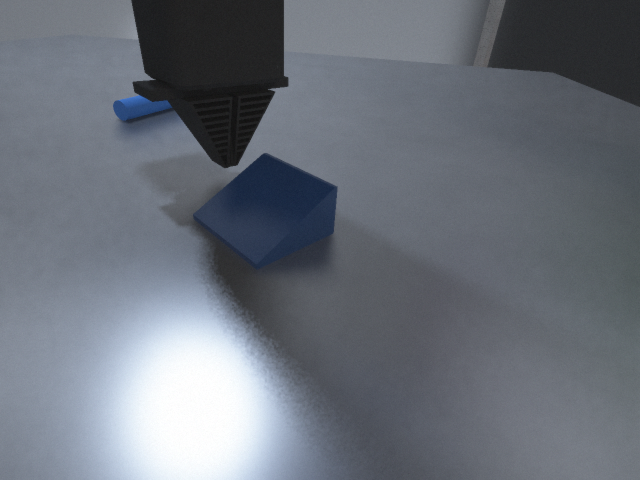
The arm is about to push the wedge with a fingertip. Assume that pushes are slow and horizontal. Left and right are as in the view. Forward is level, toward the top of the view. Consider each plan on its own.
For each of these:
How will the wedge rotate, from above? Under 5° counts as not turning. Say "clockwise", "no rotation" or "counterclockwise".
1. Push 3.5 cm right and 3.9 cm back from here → clockwise
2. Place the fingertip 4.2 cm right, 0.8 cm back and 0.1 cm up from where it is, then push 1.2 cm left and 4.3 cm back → counterclockwise
